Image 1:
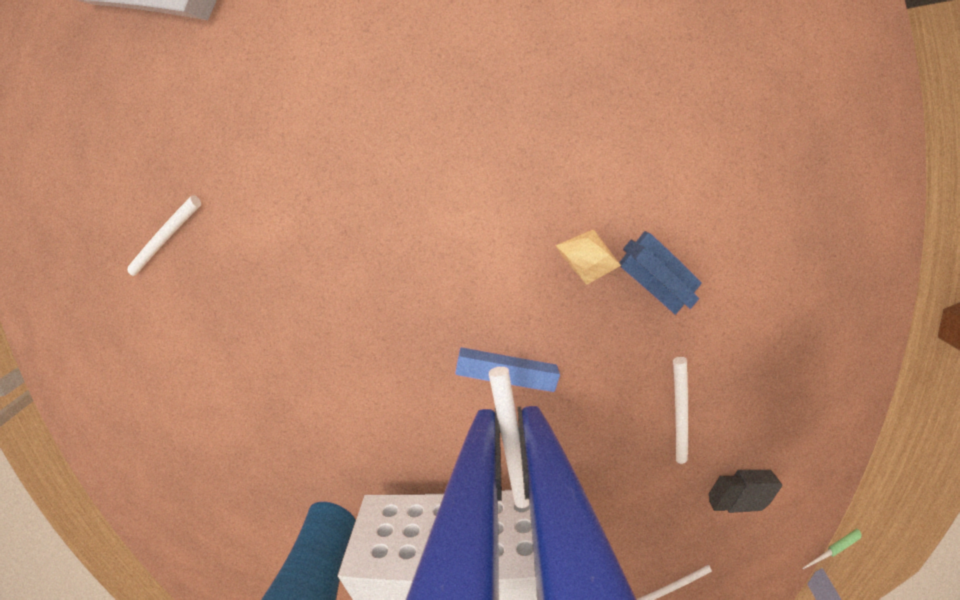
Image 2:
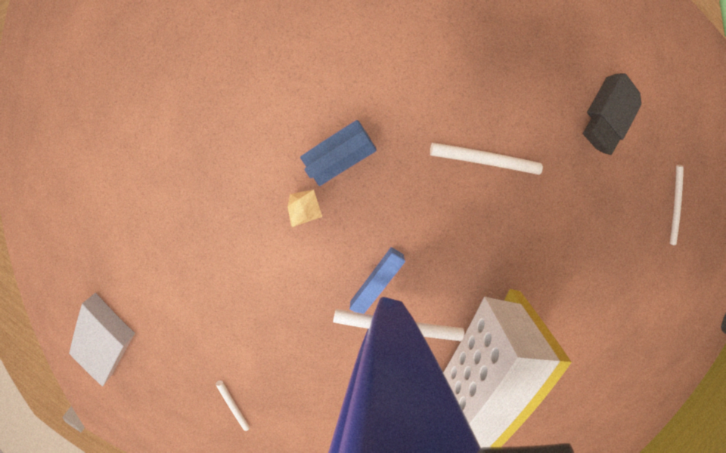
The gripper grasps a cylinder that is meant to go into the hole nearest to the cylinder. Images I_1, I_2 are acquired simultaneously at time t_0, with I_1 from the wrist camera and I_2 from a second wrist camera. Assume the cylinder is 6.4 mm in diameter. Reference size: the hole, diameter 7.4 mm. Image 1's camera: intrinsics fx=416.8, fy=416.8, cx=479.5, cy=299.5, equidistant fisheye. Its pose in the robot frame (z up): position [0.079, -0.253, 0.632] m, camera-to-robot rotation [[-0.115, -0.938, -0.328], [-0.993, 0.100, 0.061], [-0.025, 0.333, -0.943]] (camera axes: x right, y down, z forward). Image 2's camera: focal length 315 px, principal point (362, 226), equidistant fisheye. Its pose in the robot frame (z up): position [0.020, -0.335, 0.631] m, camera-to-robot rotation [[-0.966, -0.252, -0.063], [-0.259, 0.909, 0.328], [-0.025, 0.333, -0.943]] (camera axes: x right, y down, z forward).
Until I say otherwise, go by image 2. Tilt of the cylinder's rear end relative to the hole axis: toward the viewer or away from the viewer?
away

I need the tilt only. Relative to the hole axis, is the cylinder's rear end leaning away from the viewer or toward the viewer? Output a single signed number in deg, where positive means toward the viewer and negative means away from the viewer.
-2

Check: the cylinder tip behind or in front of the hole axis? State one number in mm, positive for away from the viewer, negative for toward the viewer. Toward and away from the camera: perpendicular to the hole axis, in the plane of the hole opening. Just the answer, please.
0.2

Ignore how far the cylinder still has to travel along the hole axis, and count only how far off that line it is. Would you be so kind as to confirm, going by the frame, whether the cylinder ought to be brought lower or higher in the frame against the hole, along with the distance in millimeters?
Lower, 0.7 mm

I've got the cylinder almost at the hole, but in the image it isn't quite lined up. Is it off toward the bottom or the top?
top

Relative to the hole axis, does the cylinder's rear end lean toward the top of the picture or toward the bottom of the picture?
down
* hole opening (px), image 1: (523, 526)
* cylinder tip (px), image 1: (522, 502)
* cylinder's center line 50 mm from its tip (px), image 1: (504, 402)
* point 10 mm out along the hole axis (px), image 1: (522, 511)
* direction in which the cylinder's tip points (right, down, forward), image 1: [0.18, 0.93, 0.32]
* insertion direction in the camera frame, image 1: [0.11, 0.94, 0.33]
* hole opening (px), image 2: (487, 339)
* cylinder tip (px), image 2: (461, 334)
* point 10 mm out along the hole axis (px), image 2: (470, 337)
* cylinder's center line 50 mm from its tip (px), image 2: (360, 320)
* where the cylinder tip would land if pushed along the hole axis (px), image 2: (487, 338)
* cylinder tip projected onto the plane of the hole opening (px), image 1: (524, 524)
